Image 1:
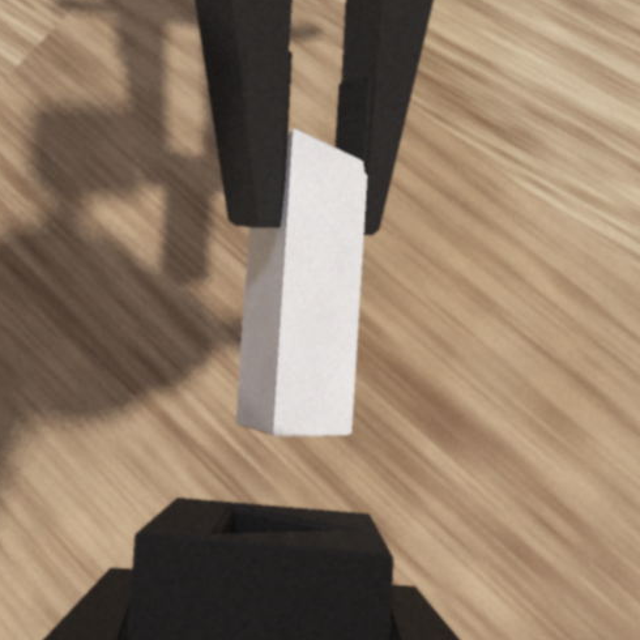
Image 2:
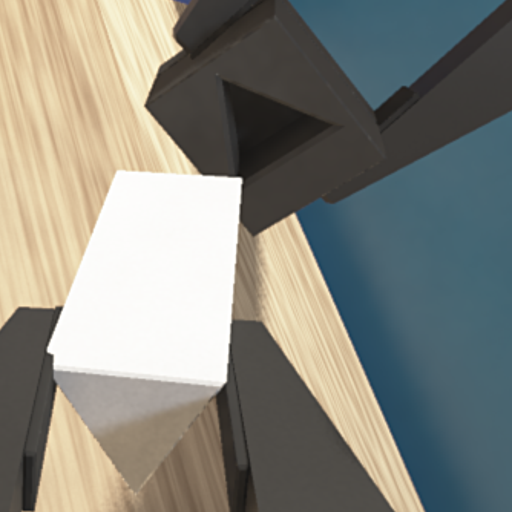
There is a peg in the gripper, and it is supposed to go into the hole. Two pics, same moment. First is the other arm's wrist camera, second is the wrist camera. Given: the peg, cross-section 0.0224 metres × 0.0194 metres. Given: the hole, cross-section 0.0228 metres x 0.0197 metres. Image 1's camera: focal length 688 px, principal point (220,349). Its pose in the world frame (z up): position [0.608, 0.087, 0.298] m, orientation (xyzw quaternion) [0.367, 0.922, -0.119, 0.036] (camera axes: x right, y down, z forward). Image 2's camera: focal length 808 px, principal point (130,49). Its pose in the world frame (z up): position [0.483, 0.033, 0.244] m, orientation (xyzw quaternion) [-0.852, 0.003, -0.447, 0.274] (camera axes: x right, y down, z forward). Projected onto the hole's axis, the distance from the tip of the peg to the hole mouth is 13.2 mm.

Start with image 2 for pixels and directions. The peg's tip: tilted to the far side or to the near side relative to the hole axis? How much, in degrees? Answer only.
far side, 1°
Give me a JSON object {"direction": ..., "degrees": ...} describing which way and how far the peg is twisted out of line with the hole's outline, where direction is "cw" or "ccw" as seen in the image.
{"direction": "ccw", "degrees": 22}
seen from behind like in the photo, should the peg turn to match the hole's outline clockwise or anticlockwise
clockwise
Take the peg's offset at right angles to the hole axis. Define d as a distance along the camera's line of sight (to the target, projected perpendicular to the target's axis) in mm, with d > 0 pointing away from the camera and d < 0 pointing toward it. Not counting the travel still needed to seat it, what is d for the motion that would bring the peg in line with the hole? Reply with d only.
-10.7
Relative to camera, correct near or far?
Near
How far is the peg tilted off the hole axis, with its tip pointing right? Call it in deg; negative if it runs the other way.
0
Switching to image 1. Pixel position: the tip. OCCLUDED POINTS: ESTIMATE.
(286,431)
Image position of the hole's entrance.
(267,521)
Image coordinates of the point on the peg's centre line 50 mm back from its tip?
(303,163)
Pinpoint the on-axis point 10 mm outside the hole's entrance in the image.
(270,457)
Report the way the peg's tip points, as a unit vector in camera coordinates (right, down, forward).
[-0.07, 1.00, -0.04]
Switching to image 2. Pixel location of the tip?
(178,205)
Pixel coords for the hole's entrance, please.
(263,132)
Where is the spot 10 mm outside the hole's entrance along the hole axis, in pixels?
(262,156)
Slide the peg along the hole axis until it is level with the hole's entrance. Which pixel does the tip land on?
(186,171)
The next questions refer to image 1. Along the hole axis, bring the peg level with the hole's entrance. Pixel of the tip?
(282,504)
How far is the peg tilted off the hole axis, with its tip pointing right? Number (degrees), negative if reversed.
0
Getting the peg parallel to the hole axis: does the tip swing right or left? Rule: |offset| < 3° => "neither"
neither
